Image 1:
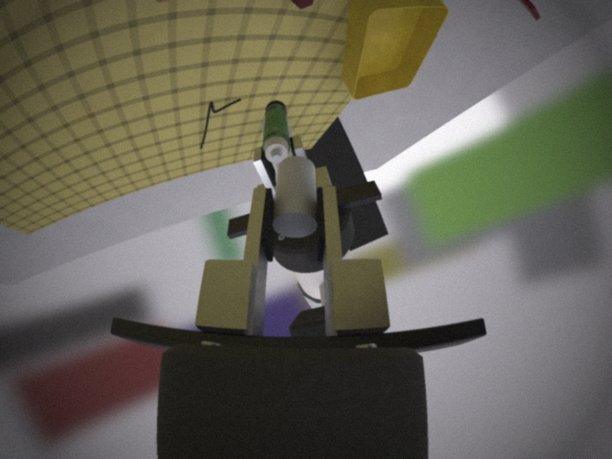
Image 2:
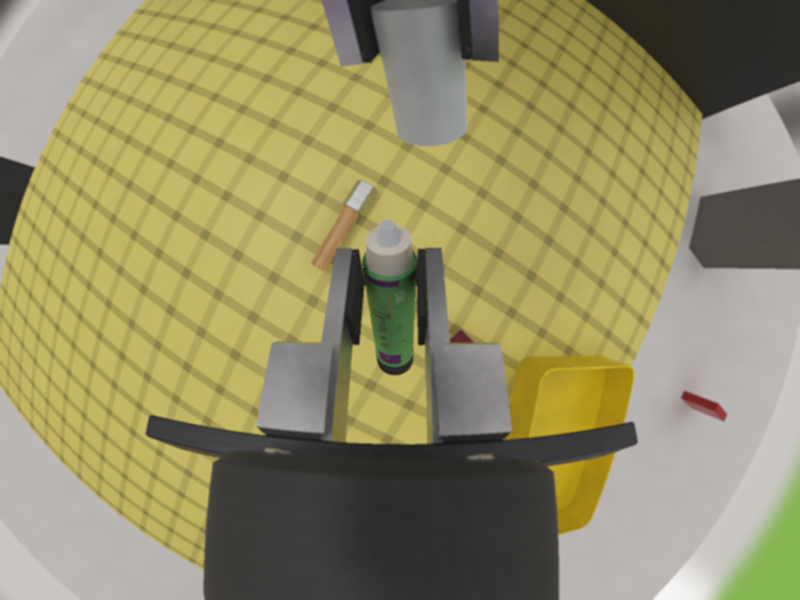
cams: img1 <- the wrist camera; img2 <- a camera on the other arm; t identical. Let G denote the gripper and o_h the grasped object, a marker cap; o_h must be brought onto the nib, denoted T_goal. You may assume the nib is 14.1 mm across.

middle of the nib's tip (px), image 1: x=276, y=158
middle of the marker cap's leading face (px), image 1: x=296, y=169
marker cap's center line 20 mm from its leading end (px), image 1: x=295, y=203
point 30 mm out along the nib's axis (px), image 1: x=277, y=191
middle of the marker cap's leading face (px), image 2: x=431, y=127
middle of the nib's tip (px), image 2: x=387, y=224
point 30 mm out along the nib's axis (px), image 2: x=382, y=120
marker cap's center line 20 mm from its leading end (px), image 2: x=422, y=49
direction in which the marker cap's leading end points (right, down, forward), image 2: [0.15, 0.47, 0.87]
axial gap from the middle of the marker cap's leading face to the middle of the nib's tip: 25.8 mm
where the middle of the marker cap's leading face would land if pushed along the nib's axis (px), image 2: x=427, y=211
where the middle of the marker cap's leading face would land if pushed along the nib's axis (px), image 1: x=292, y=143
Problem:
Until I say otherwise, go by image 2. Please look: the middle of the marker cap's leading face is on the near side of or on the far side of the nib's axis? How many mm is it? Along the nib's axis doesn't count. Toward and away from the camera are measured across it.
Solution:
far side, 6.0 mm
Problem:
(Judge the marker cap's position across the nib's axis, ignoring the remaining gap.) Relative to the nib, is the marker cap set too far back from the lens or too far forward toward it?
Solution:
Too far back from the lens, 6.0 mm.
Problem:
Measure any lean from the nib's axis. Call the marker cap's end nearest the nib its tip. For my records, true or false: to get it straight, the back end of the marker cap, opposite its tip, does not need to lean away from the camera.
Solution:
False
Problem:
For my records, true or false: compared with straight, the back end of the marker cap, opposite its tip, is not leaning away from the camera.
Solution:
True
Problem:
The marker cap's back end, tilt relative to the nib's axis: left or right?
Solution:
left
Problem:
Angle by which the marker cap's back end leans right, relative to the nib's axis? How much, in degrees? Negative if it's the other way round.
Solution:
-8
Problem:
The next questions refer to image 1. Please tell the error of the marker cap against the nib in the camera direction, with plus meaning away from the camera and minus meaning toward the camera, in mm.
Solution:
-8.4 mm
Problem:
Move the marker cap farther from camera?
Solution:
Yes
